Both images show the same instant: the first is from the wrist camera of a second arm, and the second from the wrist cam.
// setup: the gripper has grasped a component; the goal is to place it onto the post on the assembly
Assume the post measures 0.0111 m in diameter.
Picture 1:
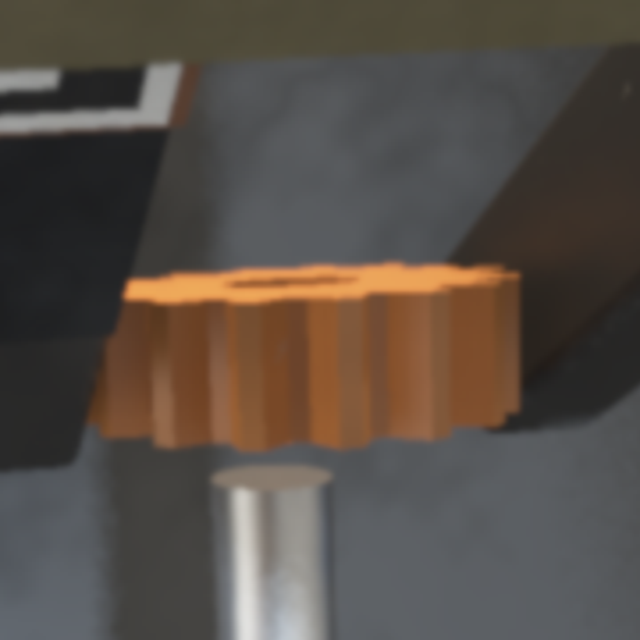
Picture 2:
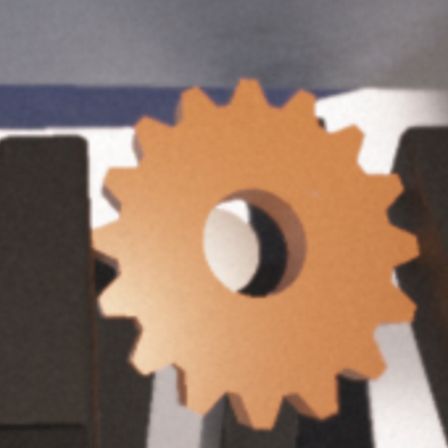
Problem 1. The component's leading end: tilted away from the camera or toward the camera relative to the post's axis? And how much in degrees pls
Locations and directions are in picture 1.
0°
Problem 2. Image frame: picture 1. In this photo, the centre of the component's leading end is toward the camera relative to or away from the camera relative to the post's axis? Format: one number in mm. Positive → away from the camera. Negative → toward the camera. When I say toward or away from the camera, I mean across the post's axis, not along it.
-0.2
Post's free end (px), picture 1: (271, 477)
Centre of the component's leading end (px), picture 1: (293, 409)
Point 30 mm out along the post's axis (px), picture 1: (261, 146)
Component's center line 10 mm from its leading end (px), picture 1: (290, 300)
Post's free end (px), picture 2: (217, 250)
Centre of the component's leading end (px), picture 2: (240, 251)
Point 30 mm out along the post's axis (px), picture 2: (253, 223)
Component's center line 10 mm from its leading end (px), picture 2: (252, 243)
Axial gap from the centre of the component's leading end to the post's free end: 6.3 mm
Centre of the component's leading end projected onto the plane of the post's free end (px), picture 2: (233, 255)
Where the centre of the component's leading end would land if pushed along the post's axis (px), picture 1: (295, 477)
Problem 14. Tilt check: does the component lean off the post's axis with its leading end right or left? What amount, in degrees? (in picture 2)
0°
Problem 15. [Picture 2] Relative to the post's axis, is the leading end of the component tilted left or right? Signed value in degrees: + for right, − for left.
0
